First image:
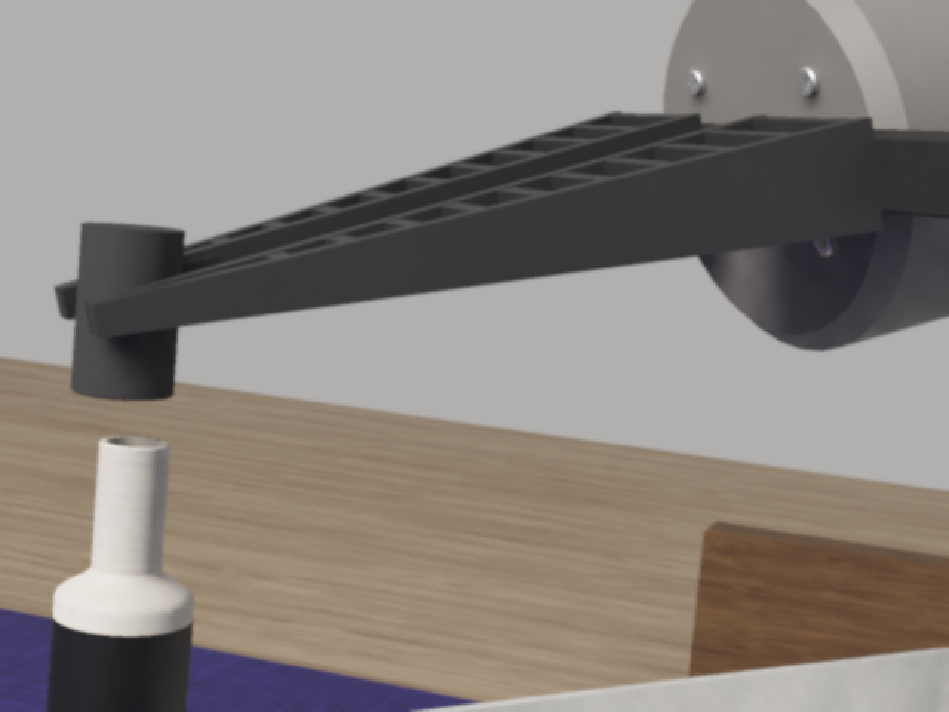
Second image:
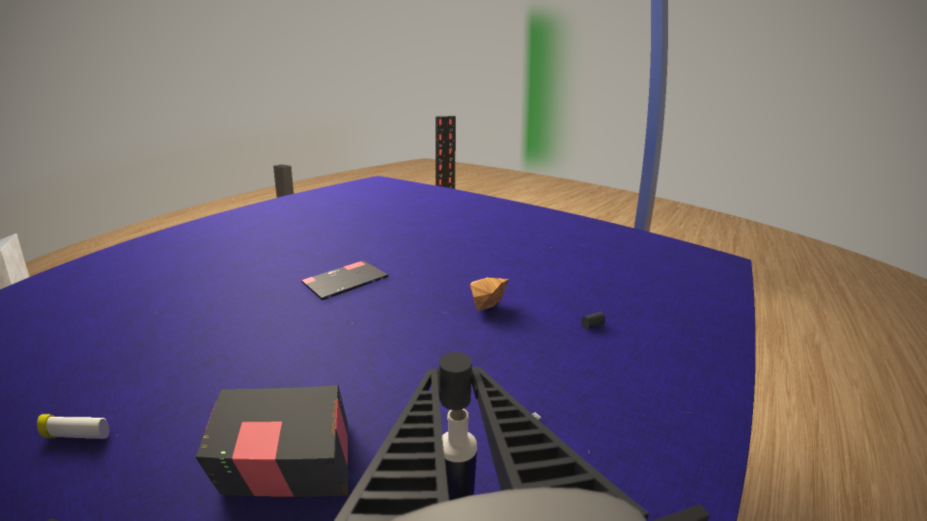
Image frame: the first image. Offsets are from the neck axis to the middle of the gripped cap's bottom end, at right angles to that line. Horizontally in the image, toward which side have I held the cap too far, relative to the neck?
The left.
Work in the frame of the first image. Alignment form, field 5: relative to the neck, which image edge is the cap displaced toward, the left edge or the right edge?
Left edge
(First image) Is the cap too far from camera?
No
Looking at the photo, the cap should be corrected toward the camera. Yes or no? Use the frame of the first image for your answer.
No
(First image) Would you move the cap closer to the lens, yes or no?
No
